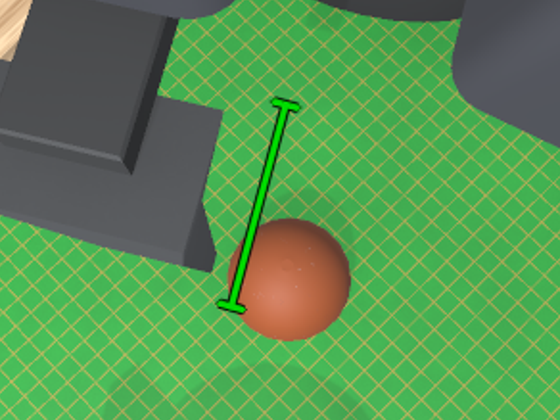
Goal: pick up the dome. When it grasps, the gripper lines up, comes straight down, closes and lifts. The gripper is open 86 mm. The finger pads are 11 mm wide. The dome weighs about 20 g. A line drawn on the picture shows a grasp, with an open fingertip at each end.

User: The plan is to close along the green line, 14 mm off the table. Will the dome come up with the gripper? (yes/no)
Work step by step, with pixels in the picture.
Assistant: Open fingertips: [231, 306] and [285, 104]
Way in: clear.
The fingers overlap it by 8 mm from their tips.
They only catch its edge, so the first finger pushes it aside.
Answer: no
